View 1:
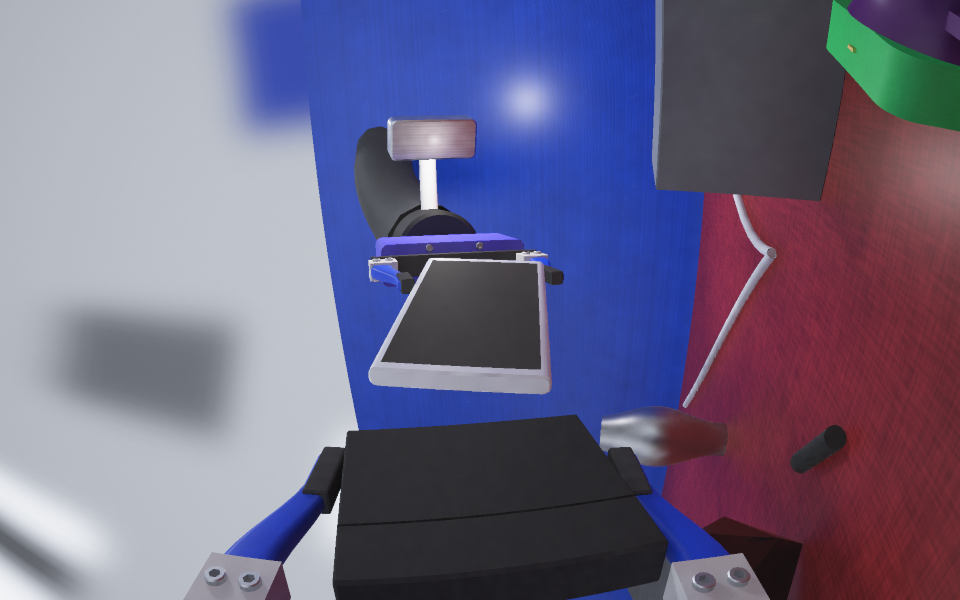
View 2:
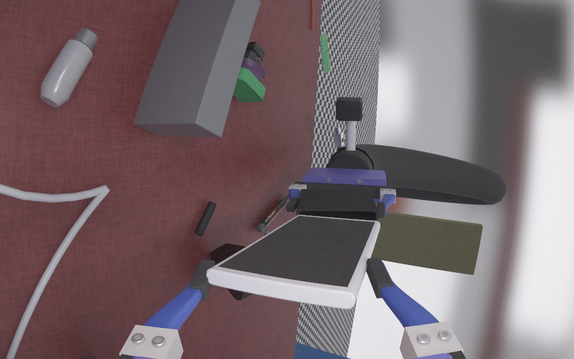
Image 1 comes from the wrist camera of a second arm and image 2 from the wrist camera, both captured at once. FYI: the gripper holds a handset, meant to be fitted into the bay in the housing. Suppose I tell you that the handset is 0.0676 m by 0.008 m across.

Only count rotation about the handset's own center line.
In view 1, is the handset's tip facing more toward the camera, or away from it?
Toward

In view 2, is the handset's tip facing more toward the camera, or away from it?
Away

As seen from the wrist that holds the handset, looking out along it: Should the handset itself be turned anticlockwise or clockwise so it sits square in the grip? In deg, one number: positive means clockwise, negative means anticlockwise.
-2
